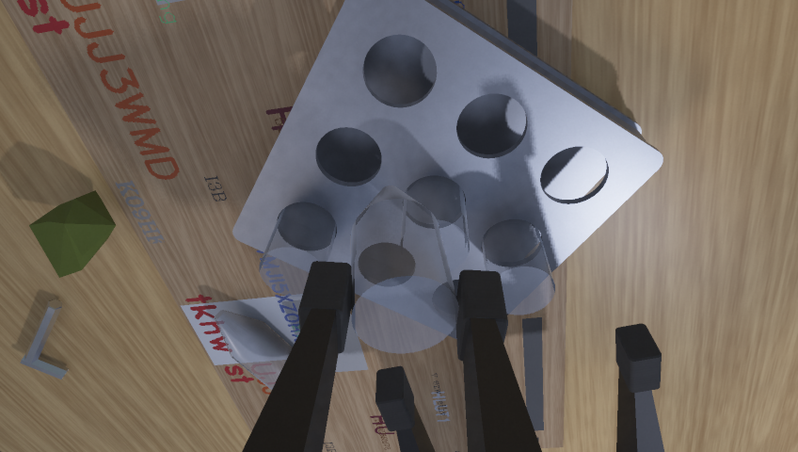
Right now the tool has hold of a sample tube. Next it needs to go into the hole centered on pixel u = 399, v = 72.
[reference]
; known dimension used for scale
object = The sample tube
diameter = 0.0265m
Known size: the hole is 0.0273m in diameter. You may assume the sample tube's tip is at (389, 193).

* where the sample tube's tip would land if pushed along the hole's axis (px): (396, 139)
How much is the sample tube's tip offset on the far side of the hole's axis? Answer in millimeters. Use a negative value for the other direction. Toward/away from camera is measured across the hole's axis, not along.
27
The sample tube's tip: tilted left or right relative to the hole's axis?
left
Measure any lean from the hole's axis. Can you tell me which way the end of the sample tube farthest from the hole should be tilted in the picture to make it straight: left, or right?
Left
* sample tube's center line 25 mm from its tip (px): (395, 238)
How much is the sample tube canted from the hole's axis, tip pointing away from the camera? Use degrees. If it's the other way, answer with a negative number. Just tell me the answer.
1
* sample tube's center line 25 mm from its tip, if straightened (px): (384, 239)
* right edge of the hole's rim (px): (436, 77)
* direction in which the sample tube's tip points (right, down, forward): [-0.08, -0.58, 0.81]
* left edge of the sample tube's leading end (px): (380, 193)
